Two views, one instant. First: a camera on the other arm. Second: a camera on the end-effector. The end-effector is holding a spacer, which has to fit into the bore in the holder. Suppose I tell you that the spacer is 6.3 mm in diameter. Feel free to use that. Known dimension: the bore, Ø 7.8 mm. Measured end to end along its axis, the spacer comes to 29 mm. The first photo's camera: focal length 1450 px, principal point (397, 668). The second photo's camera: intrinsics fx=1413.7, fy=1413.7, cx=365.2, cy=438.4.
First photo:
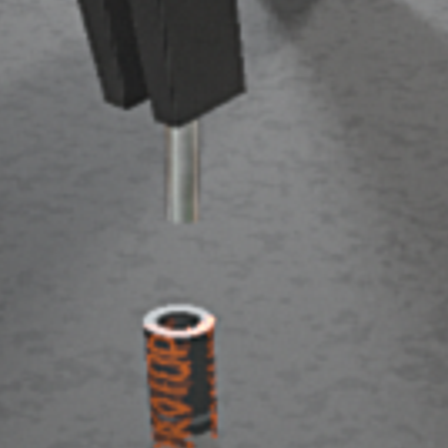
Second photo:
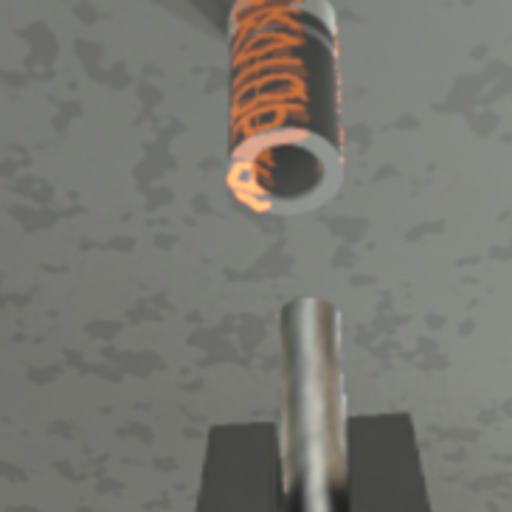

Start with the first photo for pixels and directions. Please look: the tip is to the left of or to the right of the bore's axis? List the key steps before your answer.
Tip at (181, 217), bore at (178, 320)
Gap along the axis ≈ 18.0 mm
Pushed straight in, it lands at (186, 312)
Its miss has a component of 7.9 px to the right
Scale that way ≈ 5.46 px/mm
Offset = 7.9 / 5.46 = 1.4 mm
Answer: Right

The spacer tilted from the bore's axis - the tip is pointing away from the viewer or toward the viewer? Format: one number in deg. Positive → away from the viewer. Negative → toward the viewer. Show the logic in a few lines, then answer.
If it were straight, the spacer would be seen about 69° from end-on
It's seen about 73° from end-on
Its rear end leans 73 - 69 = 4° away from the viewer, so its tip points toward the viewer
Answer: -4

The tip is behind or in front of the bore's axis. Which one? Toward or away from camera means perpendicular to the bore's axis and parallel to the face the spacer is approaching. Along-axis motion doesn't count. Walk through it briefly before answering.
The first photo: tip at (181, 217), bore at (178, 320)
The second photo: tip at (308, 315), bore at (285, 172)
Let g be the gap along the axis, d the offset away from the first photo's camera, and s the offset to the right in the first photo
s ≈ 1.4 mm
In the first photo it looks 17.8 mm out along the axis: 0.91 g + 0.42 d = 17.8
In the second photo it looks 2.0 mm across the axis (right is positive): 0.8 d - 0.6 s = 2.0
Solving: g = 17.9 mm, d = 3.6 mm
Answer: Behind

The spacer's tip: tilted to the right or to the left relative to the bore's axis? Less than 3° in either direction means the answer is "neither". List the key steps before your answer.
Tip at (181, 217)
10 mm back along its center line: (182, 160)
If it were straight, that would be at (178, 161)
The difference has a component of 4.5 px to the right
At about 5.8 px/mm, that's 4.5 / 5.8 = 0.8 mm
Its rear end leans asin(0.8 / 10) = 5° that way, so its tip points to the left
Answer: Left
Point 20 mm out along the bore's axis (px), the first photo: (172, 214)
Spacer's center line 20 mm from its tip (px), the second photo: (317, 484)
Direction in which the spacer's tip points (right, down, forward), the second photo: [-0.06, -0.86, 0.50]
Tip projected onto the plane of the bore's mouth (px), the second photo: (304, 194)
